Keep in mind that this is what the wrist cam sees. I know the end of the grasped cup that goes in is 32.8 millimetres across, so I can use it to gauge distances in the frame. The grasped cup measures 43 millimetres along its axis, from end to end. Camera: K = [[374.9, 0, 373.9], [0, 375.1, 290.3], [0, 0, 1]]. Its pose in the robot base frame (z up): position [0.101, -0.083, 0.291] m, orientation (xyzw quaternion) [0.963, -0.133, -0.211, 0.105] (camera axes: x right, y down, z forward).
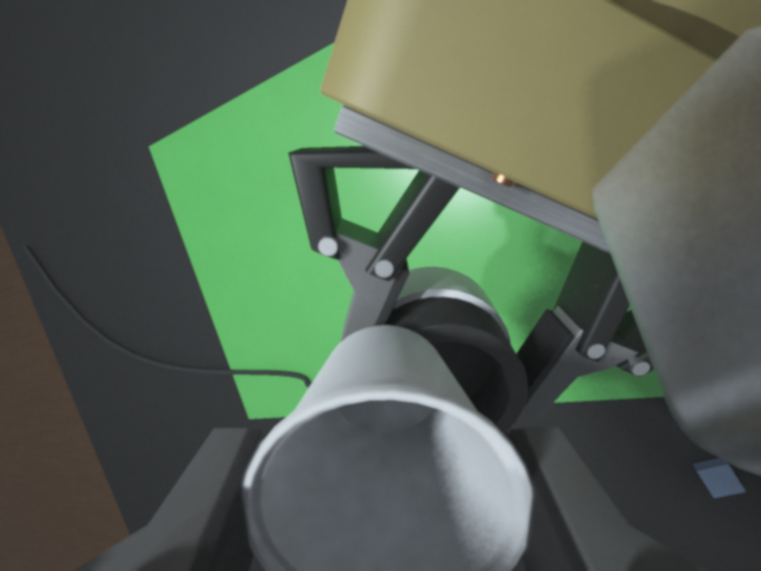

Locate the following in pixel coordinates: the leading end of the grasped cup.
(384, 382)
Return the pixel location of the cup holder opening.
(443, 398)
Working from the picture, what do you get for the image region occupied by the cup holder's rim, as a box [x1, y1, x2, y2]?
[377, 341, 509, 446]
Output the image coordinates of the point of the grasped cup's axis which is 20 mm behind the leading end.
(385, 428)
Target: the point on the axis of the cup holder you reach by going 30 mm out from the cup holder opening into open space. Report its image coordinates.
(464, 489)
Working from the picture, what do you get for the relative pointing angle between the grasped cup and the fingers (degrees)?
8
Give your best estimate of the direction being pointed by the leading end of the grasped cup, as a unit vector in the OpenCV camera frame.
[0.02, -0.28, 0.96]
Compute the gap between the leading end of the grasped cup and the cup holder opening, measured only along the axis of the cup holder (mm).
5.4
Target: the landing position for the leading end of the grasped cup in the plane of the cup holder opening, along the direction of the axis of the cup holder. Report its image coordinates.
(384, 369)
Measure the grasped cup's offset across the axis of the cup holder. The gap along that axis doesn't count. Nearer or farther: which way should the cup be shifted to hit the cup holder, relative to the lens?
Farther
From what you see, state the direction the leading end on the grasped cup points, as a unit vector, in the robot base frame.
[-0.34, 0.12, -0.93]
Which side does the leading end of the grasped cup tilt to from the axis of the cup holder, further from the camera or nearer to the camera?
further
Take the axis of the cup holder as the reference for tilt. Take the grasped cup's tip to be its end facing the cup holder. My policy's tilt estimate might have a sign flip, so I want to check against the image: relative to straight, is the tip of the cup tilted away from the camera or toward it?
The tip is tilted away from the camera.
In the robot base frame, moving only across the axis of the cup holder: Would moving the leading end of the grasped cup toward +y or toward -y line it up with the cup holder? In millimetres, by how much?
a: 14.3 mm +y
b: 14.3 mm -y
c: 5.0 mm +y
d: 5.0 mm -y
b
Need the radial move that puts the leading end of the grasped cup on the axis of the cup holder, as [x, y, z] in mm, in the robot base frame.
[11.7, -14.3, -7.6]
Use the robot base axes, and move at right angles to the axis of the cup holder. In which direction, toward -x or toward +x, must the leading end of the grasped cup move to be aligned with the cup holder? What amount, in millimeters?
11.7 mm +x
